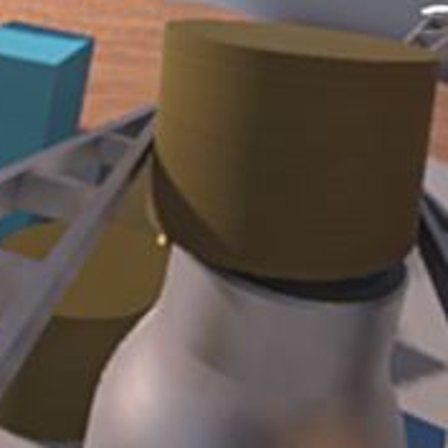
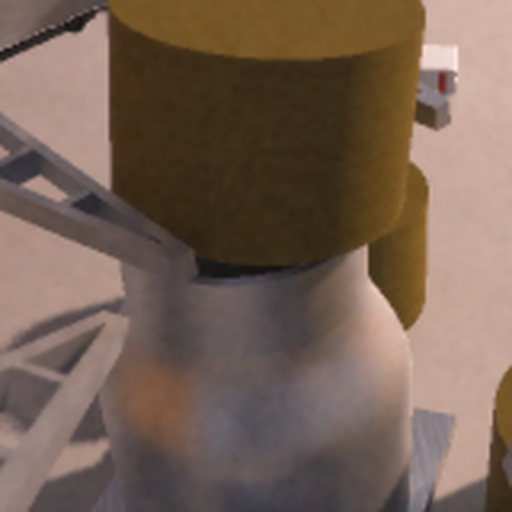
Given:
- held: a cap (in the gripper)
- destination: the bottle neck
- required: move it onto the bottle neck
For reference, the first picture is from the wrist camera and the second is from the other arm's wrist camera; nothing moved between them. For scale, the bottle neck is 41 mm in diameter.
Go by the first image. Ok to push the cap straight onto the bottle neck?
Not yet. Tilt the cap's top 7° to the right, pivoting on its leading end. Move the cap 3 mm to the right and 1 mm nearer to the camera. Then slide it straight on.
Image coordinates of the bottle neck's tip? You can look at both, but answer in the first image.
[295, 236]
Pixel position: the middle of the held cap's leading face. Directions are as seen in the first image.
[282, 214]
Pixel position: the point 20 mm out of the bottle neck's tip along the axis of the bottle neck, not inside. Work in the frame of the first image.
[321, 127]
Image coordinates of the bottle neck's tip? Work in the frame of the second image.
[239, 204]
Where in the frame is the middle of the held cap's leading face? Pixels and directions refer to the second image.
[257, 186]
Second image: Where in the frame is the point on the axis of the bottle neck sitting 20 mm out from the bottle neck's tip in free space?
[229, 93]
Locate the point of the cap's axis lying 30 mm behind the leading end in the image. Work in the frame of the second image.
[267, 8]
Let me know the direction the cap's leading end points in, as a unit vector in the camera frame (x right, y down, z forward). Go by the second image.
[-0.07, 0.87, 0.49]
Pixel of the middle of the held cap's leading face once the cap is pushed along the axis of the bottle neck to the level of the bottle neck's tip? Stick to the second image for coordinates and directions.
[258, 201]
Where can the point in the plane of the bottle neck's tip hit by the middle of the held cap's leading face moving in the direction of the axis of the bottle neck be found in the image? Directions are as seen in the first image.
[278, 229]
